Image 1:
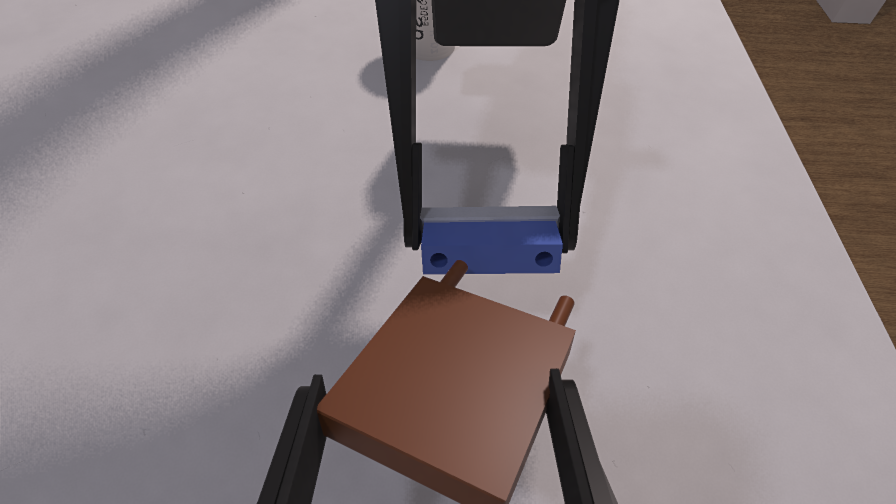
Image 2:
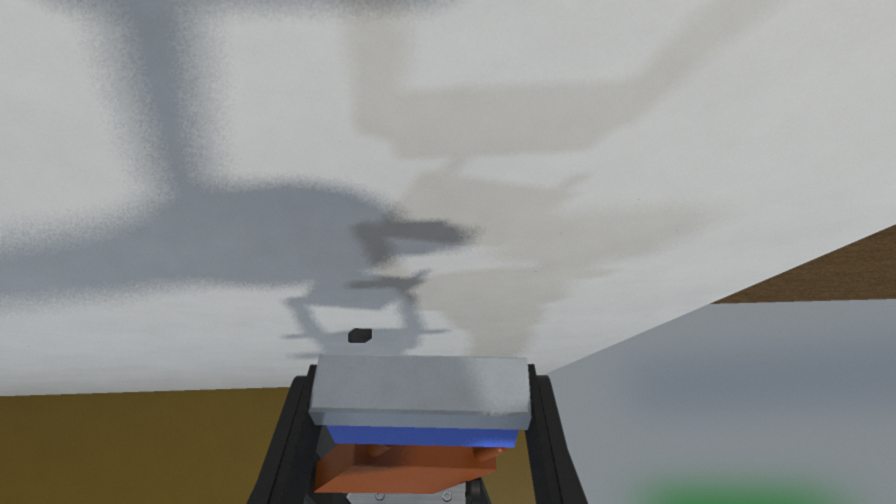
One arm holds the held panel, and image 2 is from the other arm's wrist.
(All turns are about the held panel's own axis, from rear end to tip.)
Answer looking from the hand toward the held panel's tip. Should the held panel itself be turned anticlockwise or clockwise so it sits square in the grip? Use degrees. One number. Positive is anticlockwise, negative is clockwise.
4
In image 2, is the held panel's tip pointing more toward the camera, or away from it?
toward
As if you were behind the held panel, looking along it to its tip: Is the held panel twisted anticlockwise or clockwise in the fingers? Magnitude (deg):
4° clockwise
